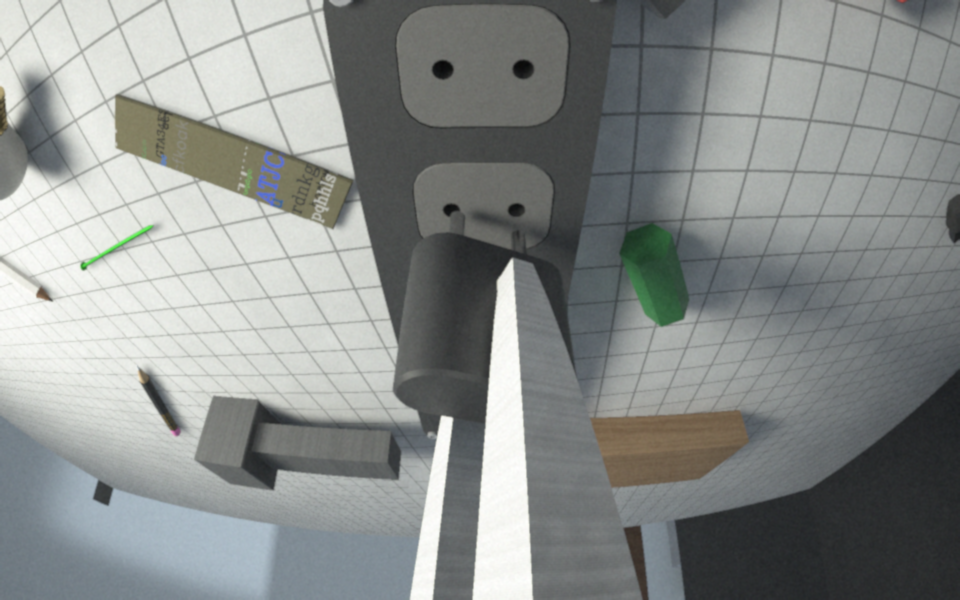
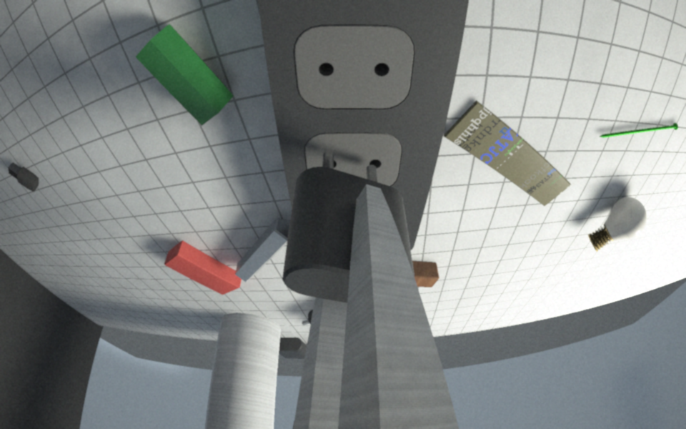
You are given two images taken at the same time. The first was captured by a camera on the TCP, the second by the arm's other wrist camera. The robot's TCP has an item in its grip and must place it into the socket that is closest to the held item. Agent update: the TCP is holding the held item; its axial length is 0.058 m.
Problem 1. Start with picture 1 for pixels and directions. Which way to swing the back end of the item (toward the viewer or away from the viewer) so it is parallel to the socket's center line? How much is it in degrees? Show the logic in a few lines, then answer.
Tip at [488, 225]
50 mm back along its center line: [489, 373]
If it were straight, that would be at [489, 373]
The difference has a component of 0.0 px toward the viewer
At about 2.34 px/mm, that's 0.0 / 2.34 = 0.0 mm
Its back end leans asin(0.0 / 50) = 0° that way
Answer: 0°
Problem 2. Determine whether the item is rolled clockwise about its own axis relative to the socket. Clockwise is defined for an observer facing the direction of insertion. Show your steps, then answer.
Across its tip, its midline runs from [450, 214] to [523, 236]
Matched to the socket, that would run from [448, 225] to [527, 225]
So it's rolled about 22° clockwise
Answer: Yes
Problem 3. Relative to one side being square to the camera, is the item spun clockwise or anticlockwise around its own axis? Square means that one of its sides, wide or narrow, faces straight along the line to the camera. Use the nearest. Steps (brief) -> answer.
Across its tip, its midline runs from [450, 214] to [523, 236]
Square to the camera, that would run from [448, 225] to [527, 225]
So it's rolled about 23° clockwise
Answer: Clockwise
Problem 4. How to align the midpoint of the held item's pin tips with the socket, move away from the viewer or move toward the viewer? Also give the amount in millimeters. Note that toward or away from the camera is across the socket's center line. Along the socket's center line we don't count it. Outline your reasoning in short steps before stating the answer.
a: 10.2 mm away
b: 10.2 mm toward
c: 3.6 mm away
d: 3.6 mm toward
Picture 1: tip at [488, 225], socket at [484, 210]
Picture 2: tip at [350, 161], socket at [353, 163]
Let g be the gap along the axis, d the offset away from picture 1's camera, and s the offset to the right in picture 1
s ≈ 1.2 mm
In picture 1 it looks 4.5 mm out along the axis: 0.61 g + 0.79 d - 0.01 s = 4.5
In picture 2 it looks -1.0 mm out along the axis: 0.65 g - 0.76 d - 0.02 s = -1.0
Solving: g = 2.7 mm, d = 3.6 mm
Answer: d
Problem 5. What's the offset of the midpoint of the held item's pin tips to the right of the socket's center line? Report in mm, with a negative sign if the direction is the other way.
1.2
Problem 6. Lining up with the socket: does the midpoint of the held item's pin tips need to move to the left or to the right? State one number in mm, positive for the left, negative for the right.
1.2
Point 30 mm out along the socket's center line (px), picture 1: [483, 285]
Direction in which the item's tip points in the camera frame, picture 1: [0.00, -0.76, 0.65]
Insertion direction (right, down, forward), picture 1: [0.00, -0.76, 0.65]
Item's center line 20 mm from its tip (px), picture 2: [350, 196]
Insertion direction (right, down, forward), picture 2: [0.00, -0.76, 0.65]
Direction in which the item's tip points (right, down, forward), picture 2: [0.00, -0.76, 0.65]
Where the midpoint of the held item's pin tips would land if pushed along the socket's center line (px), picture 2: [350, 157]
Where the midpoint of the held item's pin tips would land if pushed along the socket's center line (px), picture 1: [488, 219]
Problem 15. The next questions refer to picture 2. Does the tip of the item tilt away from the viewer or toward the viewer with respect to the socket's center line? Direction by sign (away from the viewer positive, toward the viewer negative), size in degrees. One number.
0
